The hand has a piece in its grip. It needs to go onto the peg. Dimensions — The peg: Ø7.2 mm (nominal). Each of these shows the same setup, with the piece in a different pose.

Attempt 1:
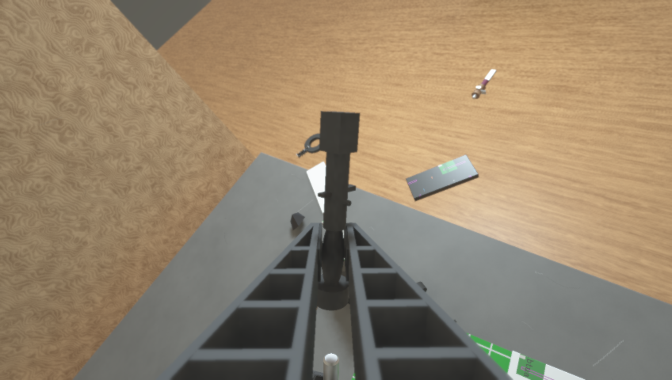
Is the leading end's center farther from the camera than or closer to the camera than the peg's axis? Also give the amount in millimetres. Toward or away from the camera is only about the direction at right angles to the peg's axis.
2.5 mm farther
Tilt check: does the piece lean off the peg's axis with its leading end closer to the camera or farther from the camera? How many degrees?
1° farther
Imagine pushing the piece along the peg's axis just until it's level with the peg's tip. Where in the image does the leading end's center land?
(330, 354)
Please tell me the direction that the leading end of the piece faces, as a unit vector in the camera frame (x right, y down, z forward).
[-0.05, 0.96, 0.26]

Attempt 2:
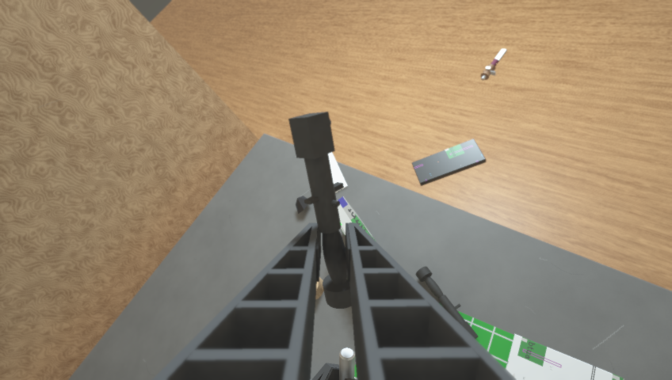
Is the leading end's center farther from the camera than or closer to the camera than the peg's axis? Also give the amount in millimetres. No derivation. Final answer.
1.9 mm farther
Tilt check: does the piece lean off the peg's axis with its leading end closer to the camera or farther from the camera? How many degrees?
1° farther
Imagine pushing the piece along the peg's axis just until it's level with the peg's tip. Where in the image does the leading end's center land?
(342, 349)
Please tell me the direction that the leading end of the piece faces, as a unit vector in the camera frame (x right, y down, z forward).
[0.16, 0.93, 0.32]

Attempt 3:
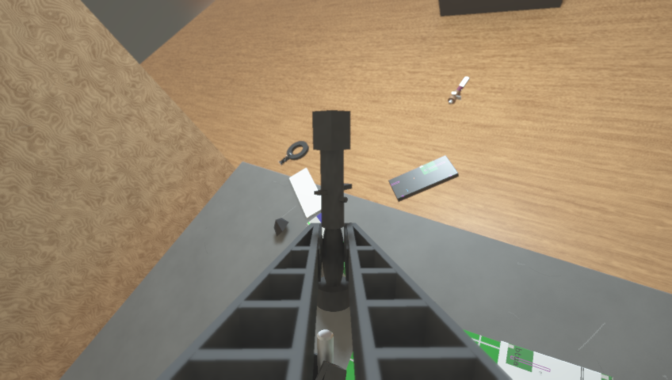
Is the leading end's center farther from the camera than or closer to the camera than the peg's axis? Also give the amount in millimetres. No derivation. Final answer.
0.3 mm farther
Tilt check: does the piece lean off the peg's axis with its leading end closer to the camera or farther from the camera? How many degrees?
0°
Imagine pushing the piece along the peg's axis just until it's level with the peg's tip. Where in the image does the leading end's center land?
(334, 333)
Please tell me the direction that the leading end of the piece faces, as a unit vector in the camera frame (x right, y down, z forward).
[0.01, 0.98, 0.19]

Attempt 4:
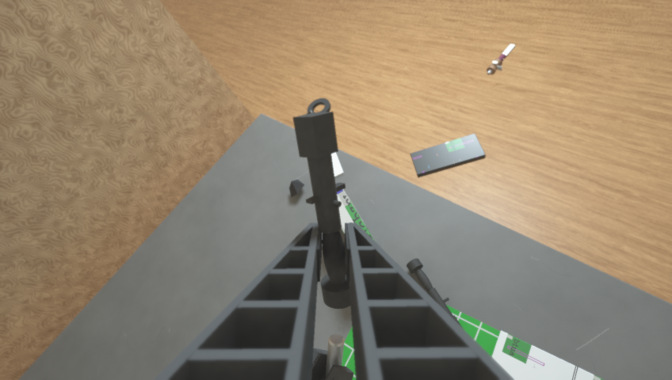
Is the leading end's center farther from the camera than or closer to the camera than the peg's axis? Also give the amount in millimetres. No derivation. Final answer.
4.9 mm farther
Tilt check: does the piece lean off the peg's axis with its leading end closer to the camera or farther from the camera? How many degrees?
0°
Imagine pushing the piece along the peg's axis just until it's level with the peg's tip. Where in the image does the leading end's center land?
(337, 330)
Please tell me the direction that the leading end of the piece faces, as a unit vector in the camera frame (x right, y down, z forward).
[0.13, 0.94, 0.33]

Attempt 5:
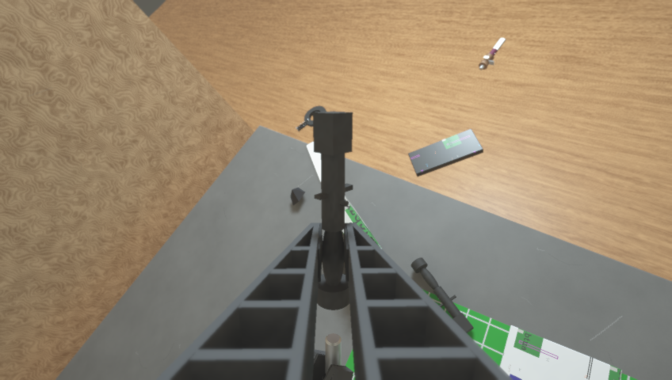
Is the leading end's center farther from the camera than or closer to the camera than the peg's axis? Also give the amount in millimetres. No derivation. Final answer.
3.9 mm farther
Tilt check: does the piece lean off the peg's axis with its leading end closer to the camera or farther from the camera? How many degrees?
2° closer
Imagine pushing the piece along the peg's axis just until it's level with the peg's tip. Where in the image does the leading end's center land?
(333, 331)
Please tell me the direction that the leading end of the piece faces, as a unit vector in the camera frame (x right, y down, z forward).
[0.00, 0.96, 0.29]
